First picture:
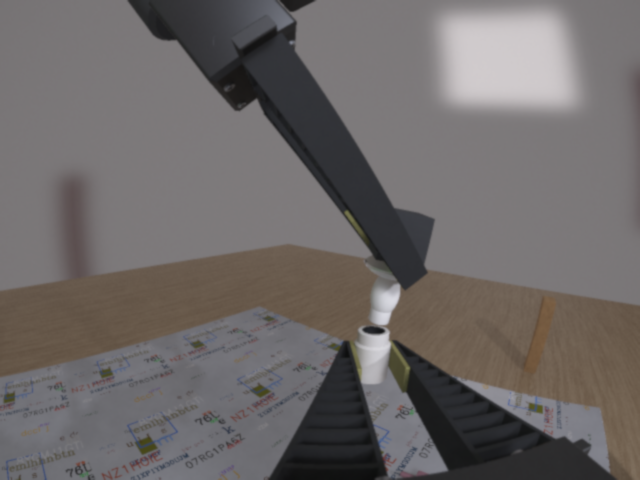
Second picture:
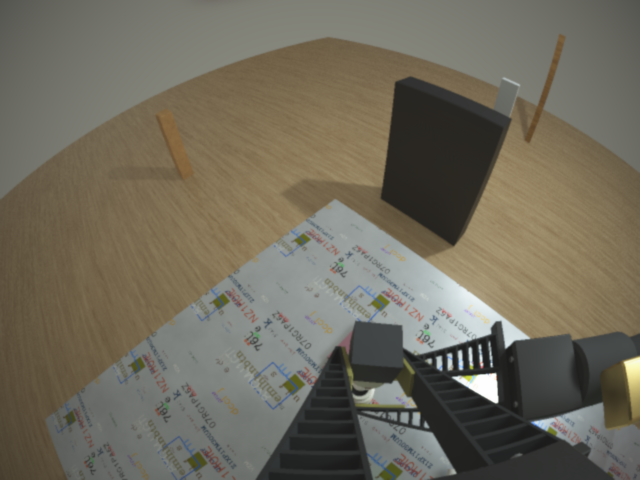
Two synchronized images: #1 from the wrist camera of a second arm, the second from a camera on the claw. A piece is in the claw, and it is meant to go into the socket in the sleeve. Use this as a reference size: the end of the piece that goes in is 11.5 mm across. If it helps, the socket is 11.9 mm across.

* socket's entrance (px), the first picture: x=373, y=330
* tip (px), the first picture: x=378, y=320
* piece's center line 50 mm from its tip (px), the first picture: x=399, y=232
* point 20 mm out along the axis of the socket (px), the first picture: x=376, y=296
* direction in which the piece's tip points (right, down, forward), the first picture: [-0.17, 0.96, 0.21]
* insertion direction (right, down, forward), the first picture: [-0.03, 1.00, 0.07]
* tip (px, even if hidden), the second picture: x=360, y=383
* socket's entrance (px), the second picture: x=359, y=387
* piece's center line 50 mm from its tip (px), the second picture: x=374, y=352
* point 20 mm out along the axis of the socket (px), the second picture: x=359, y=381
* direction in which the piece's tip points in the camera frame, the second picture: [-0.03, 0.73, 0.69]
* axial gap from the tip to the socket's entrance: 6 mm
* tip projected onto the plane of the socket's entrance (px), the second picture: x=360, y=384
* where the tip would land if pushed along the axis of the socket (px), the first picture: x=377, y=330
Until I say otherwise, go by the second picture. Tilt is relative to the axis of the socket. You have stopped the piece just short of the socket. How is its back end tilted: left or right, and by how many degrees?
Right, 9°
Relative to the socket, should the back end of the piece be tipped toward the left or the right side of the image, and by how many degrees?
Toward the left side, 9 degrees
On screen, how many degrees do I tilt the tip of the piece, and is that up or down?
7°, up
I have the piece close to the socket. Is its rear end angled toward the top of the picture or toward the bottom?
Top
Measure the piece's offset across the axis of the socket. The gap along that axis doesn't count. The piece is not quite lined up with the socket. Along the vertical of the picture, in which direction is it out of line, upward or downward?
Upward
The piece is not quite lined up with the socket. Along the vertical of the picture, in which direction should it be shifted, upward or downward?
Downward
